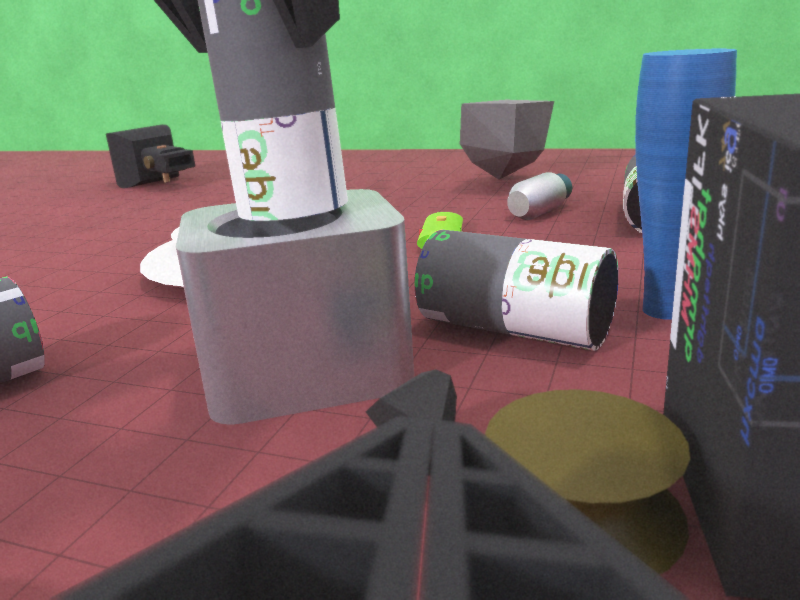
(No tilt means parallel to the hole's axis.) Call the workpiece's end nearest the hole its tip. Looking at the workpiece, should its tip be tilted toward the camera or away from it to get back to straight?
away
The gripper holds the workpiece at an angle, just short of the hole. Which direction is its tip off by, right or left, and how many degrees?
Right, 2 degrees
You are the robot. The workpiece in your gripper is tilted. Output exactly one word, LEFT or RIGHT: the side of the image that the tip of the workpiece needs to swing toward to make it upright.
LEFT
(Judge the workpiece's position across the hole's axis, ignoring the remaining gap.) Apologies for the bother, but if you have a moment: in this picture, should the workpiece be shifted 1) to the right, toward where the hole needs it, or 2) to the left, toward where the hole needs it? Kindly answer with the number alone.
2
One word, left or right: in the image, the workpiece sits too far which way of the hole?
right
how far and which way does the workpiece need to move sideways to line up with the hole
6 mm left
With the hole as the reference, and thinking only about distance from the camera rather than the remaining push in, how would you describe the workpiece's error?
Further from the camera than the target
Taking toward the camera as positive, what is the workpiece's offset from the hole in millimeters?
-5 mm
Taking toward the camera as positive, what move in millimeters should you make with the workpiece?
5 mm
